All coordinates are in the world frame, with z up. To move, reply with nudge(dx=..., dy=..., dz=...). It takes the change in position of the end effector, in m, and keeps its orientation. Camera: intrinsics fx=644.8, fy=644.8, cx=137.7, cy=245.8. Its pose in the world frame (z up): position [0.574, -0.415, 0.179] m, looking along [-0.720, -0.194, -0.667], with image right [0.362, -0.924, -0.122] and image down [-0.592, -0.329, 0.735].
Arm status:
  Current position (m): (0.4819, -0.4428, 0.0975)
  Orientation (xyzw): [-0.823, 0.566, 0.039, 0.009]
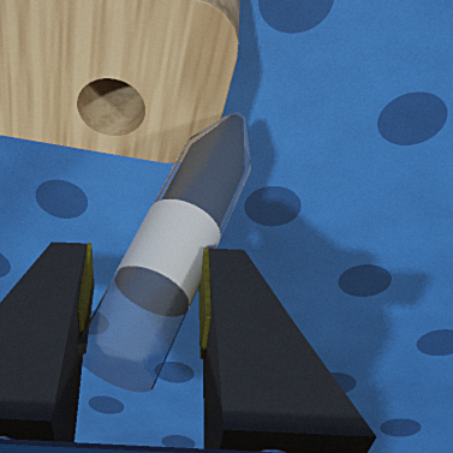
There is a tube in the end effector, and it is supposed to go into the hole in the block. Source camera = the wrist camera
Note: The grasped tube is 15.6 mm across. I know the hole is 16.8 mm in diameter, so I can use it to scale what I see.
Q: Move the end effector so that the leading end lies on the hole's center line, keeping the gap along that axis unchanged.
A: nudge(dx=-0.0127, dy=0.0275, dz=0.0000)
